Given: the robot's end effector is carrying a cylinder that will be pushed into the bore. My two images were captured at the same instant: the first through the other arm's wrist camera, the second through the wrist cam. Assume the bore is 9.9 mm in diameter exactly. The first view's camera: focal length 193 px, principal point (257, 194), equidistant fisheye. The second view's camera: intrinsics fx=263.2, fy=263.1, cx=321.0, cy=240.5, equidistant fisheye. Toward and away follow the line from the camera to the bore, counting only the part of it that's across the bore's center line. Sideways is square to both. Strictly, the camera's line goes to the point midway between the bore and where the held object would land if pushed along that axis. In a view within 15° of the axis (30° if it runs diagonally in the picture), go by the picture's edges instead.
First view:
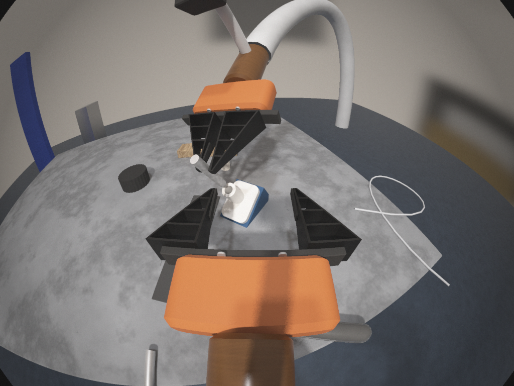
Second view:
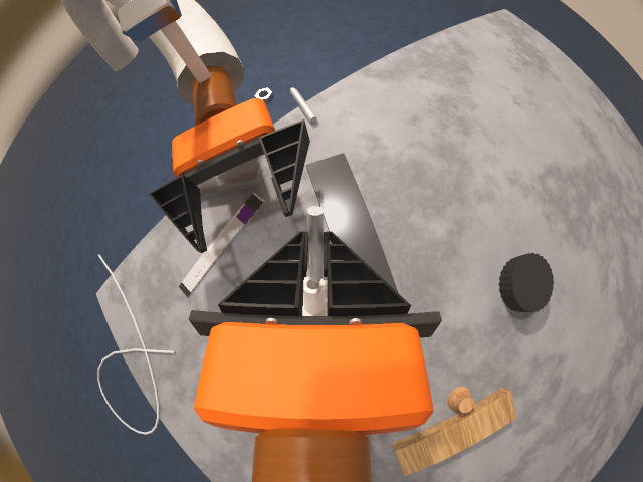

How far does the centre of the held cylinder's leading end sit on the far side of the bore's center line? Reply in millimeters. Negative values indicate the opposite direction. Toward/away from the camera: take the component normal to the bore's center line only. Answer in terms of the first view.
3.4

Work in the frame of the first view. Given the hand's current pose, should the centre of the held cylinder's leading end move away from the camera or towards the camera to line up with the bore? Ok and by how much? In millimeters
towards, 3.4 mm

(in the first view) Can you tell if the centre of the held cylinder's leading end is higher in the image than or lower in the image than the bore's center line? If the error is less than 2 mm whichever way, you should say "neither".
neither
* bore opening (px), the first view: (228, 189)
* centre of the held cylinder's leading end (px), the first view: (224, 184)
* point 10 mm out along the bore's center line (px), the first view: (224, 186)
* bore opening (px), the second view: (313, 284)
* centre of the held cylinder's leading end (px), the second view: (316, 279)
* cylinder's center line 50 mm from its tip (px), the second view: (315, 223)
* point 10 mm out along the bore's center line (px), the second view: (313, 275)
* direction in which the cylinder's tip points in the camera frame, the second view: [0.00, 0.74, 0.67]
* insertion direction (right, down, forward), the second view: [0.00, 0.75, 0.66]
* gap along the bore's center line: 8.0 mm
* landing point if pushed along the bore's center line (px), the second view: (316, 286)
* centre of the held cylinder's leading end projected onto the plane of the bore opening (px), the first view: (227, 187)

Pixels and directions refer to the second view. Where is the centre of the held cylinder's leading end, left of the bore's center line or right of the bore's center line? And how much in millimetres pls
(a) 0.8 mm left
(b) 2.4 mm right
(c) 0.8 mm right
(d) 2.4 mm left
b
